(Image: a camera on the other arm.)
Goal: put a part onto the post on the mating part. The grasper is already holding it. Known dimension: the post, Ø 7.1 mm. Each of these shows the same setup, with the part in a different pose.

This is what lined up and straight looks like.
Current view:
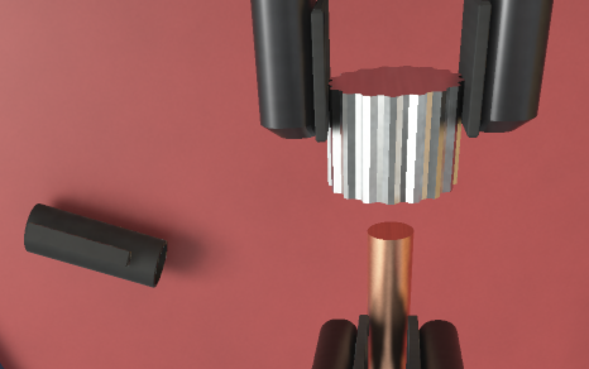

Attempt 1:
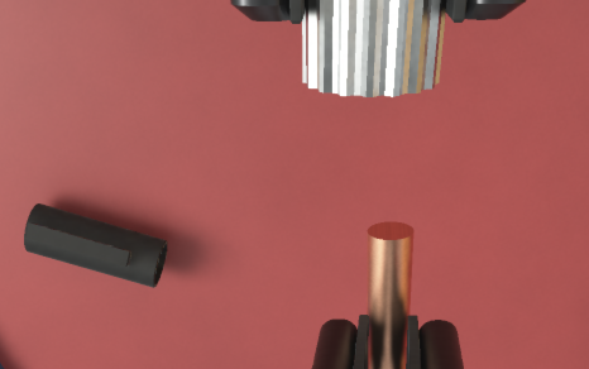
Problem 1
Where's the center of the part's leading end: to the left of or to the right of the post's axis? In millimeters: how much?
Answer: Left, 3.3 mm
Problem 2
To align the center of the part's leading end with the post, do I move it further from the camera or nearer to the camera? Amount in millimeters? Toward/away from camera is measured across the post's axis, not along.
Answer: Nearer, 1.6 mm
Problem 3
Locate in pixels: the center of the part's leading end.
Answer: x=370, y=80

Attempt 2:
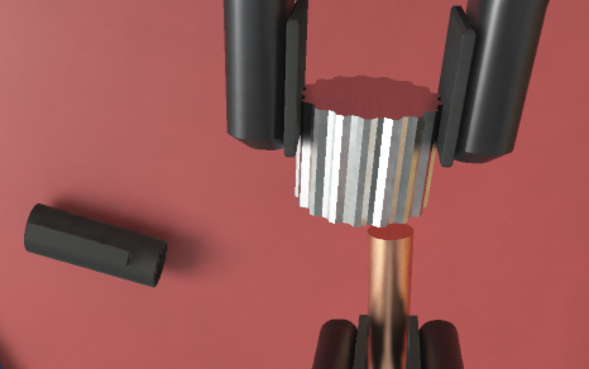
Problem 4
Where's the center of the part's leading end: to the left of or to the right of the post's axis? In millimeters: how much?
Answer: Left, 4.4 mm
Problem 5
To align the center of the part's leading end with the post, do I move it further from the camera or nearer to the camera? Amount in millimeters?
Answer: Further, 5.3 mm
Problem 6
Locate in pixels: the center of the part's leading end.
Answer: x=360, y=197

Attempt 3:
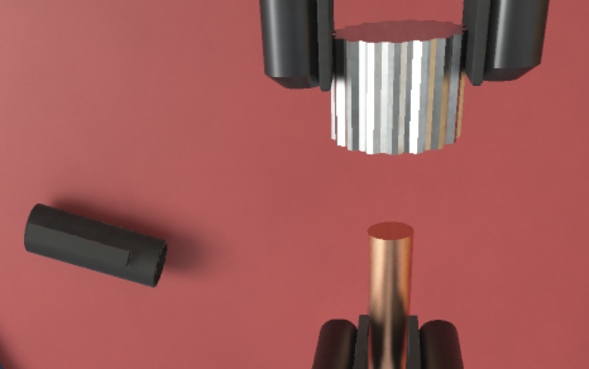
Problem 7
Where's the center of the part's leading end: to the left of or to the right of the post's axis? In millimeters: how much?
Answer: Right, 0.3 mm
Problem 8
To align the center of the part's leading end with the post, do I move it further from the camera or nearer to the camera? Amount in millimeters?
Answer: Nearer, 4.3 mm
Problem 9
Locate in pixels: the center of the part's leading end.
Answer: x=395, y=135

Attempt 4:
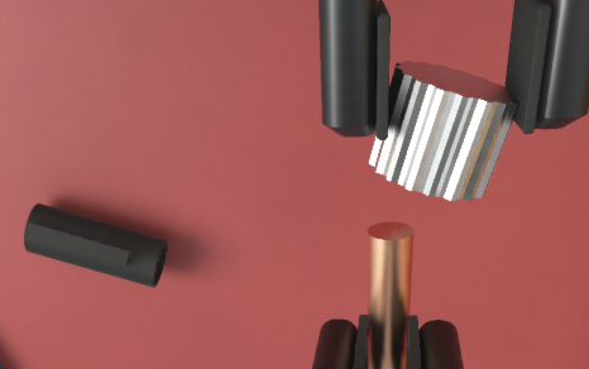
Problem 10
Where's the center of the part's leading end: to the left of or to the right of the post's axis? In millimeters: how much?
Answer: Right, 5.2 mm
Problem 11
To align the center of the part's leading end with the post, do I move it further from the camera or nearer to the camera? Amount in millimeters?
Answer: Nearer, 6.3 mm
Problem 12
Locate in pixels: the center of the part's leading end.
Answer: x=426, y=175

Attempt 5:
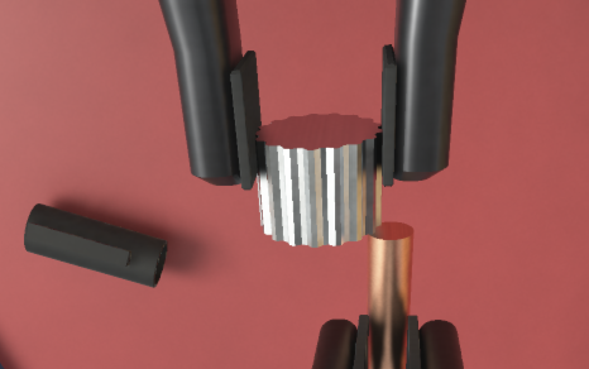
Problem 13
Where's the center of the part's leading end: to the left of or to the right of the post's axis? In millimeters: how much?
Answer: Left, 10.7 mm
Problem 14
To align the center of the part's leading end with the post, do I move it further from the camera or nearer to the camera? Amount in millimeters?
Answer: Nearer, 1.3 mm
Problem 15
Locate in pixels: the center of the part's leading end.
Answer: x=321, y=222

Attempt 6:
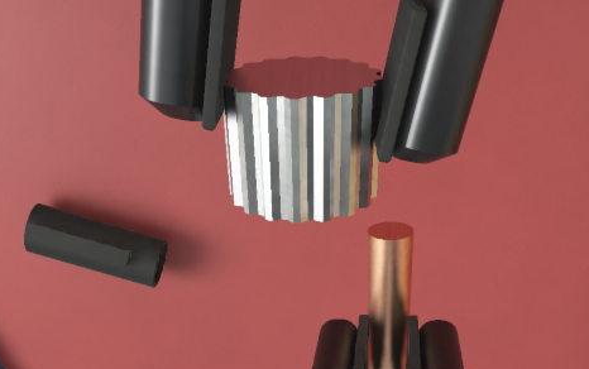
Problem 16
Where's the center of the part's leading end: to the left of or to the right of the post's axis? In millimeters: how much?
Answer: Left, 12.1 mm
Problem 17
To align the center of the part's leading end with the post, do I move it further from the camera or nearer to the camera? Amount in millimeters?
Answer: Further, 14.9 mm
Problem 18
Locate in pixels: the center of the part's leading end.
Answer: x=303, y=191
